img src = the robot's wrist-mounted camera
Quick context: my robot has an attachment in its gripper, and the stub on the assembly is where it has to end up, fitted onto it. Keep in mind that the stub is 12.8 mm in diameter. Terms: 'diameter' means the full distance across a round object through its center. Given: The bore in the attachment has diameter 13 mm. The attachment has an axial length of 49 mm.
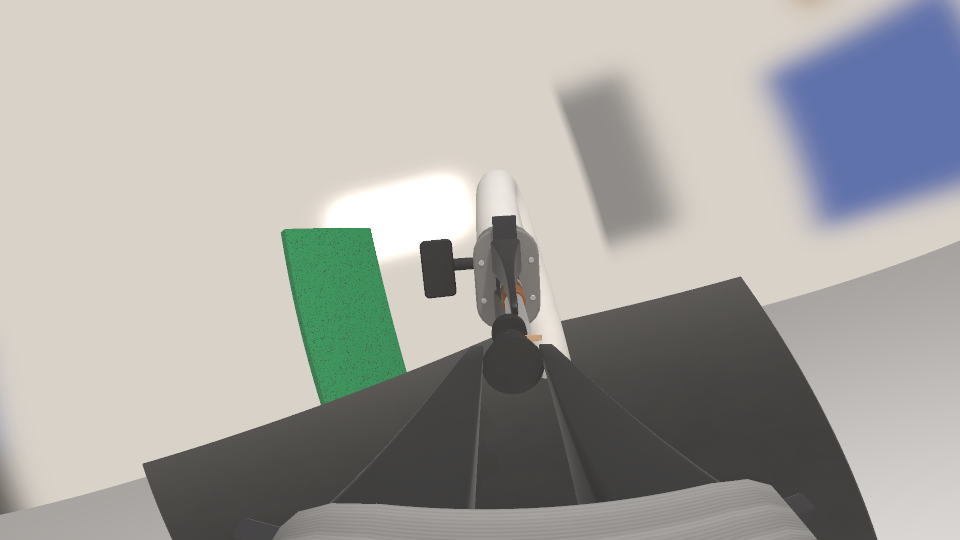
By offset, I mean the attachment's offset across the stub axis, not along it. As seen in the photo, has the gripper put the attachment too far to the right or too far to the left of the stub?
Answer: It has put it too far to the left.

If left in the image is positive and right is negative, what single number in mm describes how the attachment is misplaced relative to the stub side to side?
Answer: +5.6 mm
